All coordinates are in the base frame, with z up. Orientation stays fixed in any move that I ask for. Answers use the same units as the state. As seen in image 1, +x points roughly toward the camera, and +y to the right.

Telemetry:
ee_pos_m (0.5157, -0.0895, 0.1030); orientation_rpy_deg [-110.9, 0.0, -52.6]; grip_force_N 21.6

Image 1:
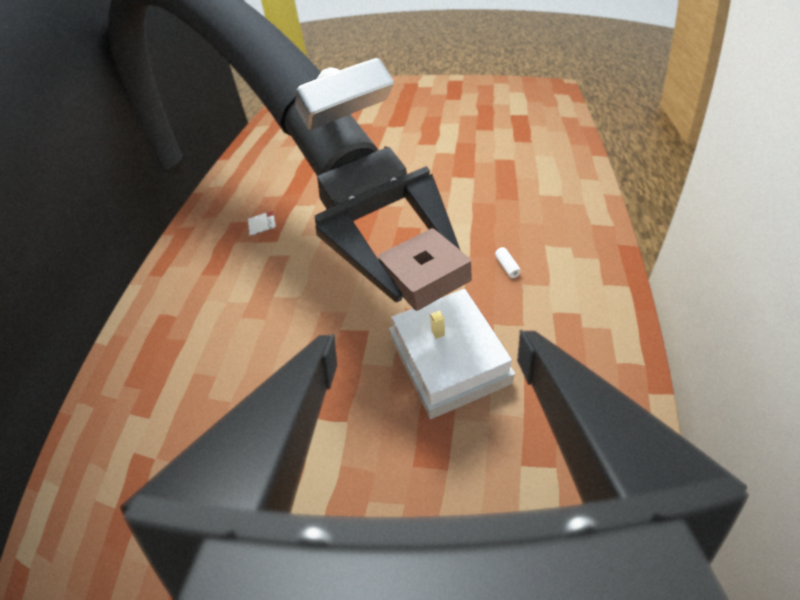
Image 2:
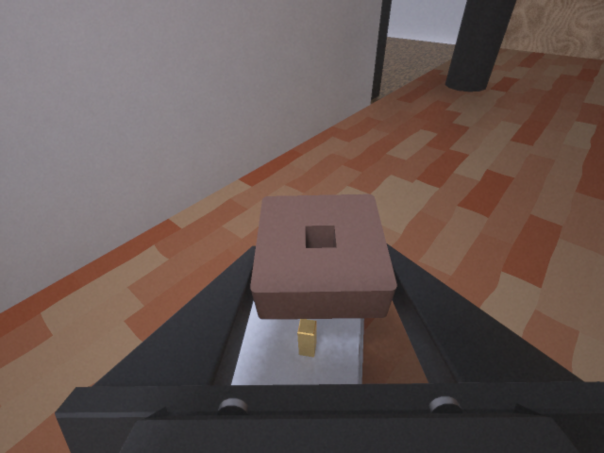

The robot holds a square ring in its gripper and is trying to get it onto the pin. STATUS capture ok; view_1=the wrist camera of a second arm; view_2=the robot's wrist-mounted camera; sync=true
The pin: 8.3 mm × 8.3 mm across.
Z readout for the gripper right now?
0.1030 m

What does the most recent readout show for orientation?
[-110.9, 0.0, -52.6]

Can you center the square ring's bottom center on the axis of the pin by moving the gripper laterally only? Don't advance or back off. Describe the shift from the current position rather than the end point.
(-0.0030, 0.0051, 0.0000)
